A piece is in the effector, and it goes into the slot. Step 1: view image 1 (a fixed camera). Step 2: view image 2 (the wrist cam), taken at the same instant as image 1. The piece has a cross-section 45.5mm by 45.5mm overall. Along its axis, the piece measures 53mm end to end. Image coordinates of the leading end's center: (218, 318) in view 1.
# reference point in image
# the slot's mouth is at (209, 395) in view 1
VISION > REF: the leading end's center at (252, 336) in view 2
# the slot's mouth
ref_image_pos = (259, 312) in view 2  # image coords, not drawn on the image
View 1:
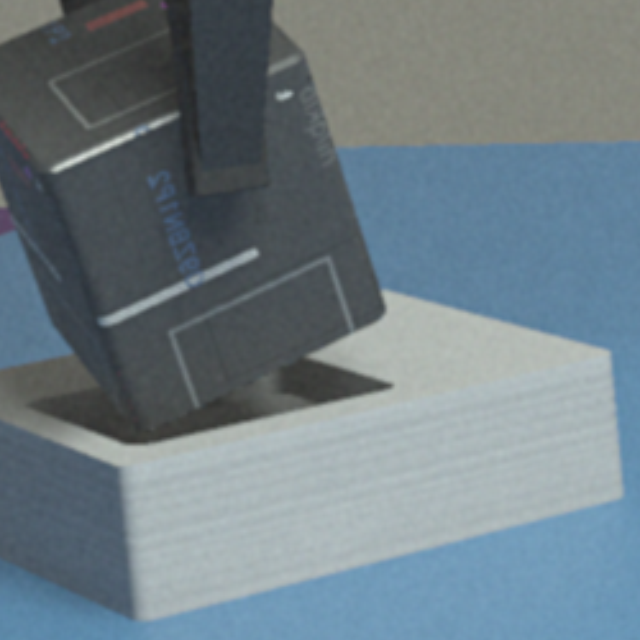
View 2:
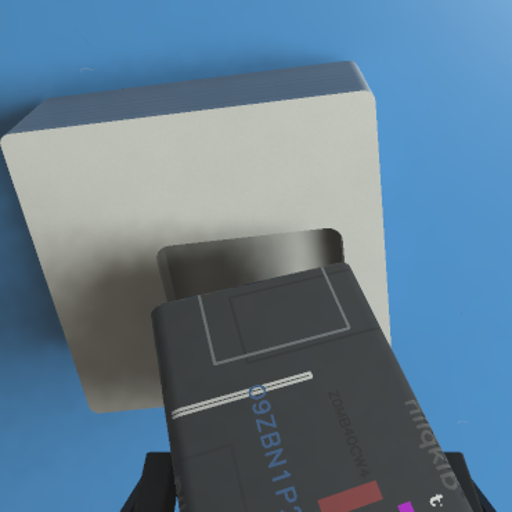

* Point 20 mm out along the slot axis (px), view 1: (197, 279)
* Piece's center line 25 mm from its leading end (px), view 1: (176, 198)
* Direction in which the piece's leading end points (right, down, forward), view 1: [0.16, 0.85, 0.50]
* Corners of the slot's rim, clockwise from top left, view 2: (153, 247), (341, 226), (355, 371), (188, 387)
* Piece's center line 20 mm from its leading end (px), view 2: (276, 419)
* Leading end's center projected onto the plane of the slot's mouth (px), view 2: (253, 302)
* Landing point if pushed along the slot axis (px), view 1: (226, 390)
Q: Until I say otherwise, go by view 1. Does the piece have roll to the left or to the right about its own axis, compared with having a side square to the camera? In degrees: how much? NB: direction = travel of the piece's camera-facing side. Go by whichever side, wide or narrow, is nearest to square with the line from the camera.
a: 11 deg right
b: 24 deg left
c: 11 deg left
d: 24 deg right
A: a
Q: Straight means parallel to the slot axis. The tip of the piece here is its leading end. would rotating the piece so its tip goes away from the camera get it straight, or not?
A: no
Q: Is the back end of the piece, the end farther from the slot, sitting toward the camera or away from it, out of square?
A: Toward the camera
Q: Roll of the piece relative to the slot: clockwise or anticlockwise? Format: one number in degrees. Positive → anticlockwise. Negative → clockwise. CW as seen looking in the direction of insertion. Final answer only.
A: -7
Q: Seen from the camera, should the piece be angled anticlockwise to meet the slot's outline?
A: Yes
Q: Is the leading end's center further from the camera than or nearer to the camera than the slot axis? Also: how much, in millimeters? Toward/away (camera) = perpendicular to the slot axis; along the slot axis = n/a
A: 2 mm further
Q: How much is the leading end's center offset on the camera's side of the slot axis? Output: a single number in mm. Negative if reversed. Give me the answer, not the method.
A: -2
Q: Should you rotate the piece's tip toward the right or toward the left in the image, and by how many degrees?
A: Toward the left, 11°
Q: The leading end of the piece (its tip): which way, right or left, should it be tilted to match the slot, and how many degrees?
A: Left, 11°
